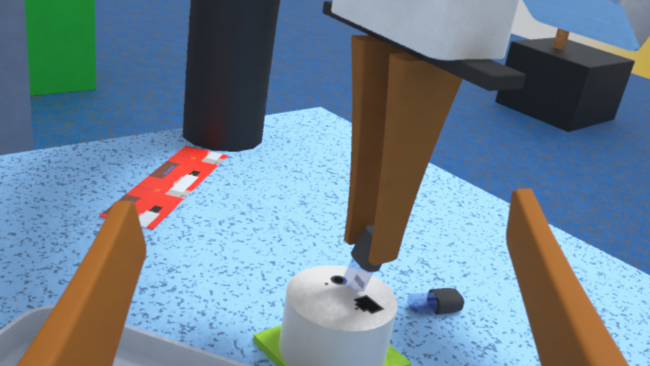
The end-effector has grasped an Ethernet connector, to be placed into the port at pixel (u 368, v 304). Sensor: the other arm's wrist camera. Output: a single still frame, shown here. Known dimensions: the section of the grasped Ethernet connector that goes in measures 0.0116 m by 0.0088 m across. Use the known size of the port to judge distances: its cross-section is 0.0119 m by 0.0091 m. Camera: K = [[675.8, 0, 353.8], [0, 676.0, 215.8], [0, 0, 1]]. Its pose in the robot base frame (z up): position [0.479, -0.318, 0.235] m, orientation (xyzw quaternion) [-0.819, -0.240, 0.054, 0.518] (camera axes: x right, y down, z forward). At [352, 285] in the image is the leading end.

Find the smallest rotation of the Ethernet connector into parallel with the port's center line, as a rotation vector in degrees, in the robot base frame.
[6, -12, 0]
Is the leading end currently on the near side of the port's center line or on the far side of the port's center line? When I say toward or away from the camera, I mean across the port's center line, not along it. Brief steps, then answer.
Leading end at [352, 285], port at [368, 304]
Gap along the axis ≈ 4.2 mm
Pushed straight in, it lands at [351, 291]
Its miss has a component of 8.8 px to the far side
Scale that way ≈ 1.09 px/mm
Offset = 8.8 / 1.09 = 8.1 mm
Answer: far side
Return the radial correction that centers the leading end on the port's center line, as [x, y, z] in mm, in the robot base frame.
[12.2, -4.1, 0.0]
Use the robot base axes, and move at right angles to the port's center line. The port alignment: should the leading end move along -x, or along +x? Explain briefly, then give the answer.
Move right ≈ 10.0 mm, along [0.94, 0.35, 0.00]
Move to the far side ≈ -8.1 mm, along [-0.35, 0.94, 0.00]
x: 10.0 × 0.94 + -8.1 × -0.35 = 12.2 mm
Answer: +x
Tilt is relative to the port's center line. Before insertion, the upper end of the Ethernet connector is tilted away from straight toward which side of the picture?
Right
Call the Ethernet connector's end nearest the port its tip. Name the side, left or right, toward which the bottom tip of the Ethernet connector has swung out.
left
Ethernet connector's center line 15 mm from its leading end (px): [364, 262]
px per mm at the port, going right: 2.0
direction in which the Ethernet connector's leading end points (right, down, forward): [-0.39, 0.81, 0.43]
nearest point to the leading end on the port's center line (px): [370, 297]
